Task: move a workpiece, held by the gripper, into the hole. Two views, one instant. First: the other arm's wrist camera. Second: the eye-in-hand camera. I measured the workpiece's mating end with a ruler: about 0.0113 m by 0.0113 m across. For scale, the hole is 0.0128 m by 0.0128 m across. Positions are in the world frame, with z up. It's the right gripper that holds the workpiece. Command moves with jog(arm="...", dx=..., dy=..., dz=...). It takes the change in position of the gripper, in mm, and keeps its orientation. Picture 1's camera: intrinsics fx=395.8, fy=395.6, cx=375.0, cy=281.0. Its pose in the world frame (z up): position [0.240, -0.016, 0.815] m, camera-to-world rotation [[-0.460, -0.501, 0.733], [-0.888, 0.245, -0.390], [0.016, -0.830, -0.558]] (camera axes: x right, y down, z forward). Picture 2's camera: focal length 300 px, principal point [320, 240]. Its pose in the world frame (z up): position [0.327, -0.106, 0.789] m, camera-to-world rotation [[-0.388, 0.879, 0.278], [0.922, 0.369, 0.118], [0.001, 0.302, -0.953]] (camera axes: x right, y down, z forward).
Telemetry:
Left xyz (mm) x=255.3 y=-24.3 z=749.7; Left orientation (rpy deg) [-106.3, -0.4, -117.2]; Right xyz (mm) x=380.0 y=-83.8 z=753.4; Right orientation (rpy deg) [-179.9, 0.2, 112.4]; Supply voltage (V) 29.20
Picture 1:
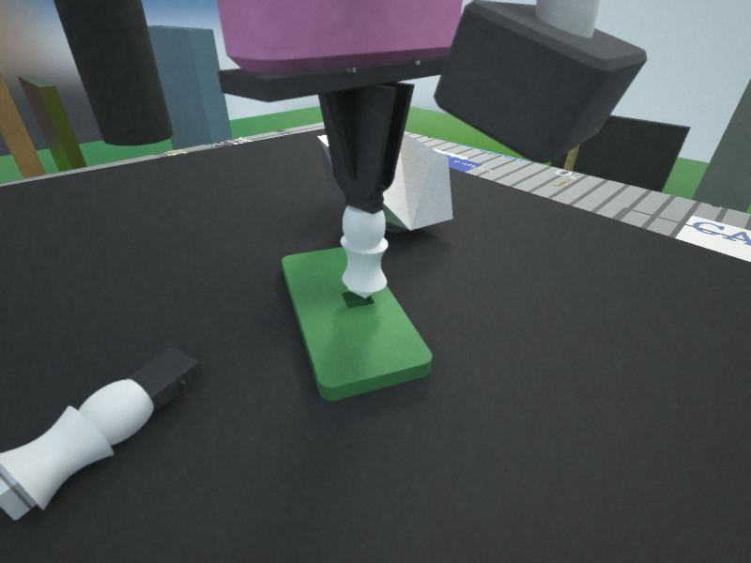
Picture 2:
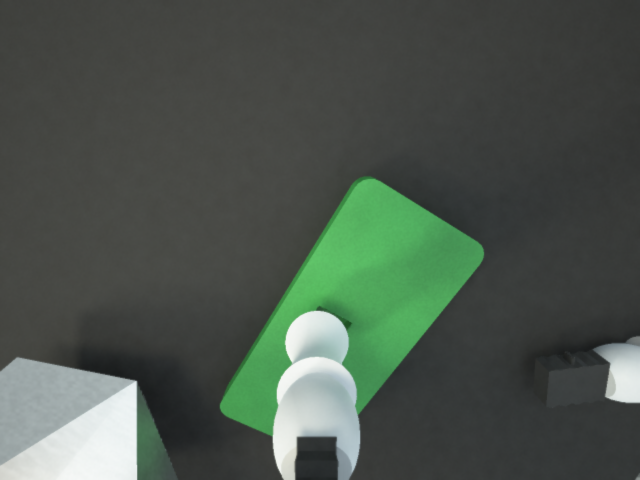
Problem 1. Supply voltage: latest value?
29.20 V
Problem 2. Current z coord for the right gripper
753.4
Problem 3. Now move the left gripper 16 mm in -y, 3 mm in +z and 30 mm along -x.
jog(arm="left", dx=-30.0, dy=-16.0, dz=3.0)
